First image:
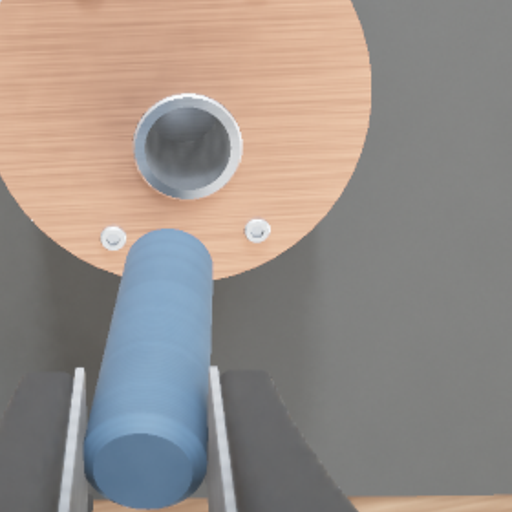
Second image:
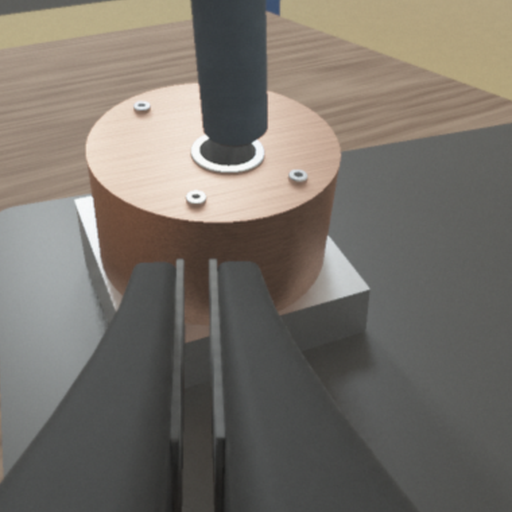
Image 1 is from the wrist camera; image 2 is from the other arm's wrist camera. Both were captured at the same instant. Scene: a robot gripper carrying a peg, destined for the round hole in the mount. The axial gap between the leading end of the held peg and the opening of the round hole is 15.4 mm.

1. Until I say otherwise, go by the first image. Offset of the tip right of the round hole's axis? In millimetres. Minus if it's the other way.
-5.1

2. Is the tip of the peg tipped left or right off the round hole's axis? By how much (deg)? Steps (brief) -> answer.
Tip at (169, 264)
50 mm back along its center line: (146, 443)
If it were straight, that would be at (180, 444)
The difference has a component of 33.2 px left
At about 7.84 px/mm, that's 33.2 / 7.84 = 4.2 mm
Its tail end leans asin(4.2 / 50) = 5° that way, so its tip points right
Final answer: right, 5°

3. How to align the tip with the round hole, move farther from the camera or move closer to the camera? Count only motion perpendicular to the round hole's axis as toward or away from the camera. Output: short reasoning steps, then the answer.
The first image: tip at (169, 264), round hole at (187, 149)
The second image: tip at (235, 133), round hole at (227, 150)
Let g be the gap along the axis, d the offset away from the first image's camera, and s the offset to the right in the first image
s ≈ -5.1 mm
In the first image it looks 19.4 mm out along the axis: 0.34 g + 0.94 d + 0.05 s = 19.4
In the second image it looks 4.1 mm out along the axis: 0.84 g - 0.49 d + 0.23 s = 4.1
Solving: g = 15.3 mm, d = 15.4 mm
Final answer: closer

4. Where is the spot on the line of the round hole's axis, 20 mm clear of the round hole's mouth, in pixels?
(193, 191)

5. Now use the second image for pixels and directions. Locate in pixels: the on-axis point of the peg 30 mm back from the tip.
(228, 11)

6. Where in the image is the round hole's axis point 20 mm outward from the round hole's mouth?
(229, 83)

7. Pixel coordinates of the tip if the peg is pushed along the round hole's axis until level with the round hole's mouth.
(233, 185)

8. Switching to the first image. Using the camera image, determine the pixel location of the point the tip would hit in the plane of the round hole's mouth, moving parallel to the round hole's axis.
(167, 228)

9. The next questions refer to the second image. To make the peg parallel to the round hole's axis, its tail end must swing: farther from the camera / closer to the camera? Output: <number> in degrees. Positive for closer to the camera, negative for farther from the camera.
-2

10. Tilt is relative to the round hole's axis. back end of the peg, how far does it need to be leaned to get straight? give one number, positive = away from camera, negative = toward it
+2°

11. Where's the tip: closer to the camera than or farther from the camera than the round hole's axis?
closer

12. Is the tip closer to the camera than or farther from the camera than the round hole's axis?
closer

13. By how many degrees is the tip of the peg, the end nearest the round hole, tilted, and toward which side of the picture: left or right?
5° to the right

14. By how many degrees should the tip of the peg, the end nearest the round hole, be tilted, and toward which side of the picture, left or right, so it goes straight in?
5° to the left
